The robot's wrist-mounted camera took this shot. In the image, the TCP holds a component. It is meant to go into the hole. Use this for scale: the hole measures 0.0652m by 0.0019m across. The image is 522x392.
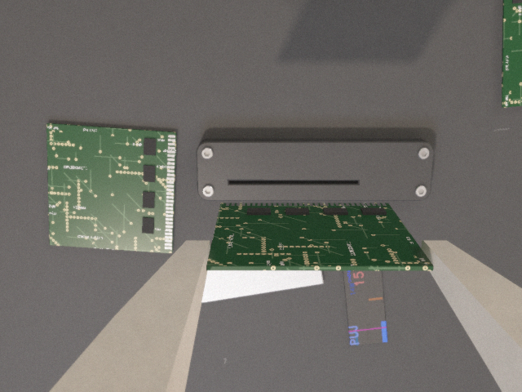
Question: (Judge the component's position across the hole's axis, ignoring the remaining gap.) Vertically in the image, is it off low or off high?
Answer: High
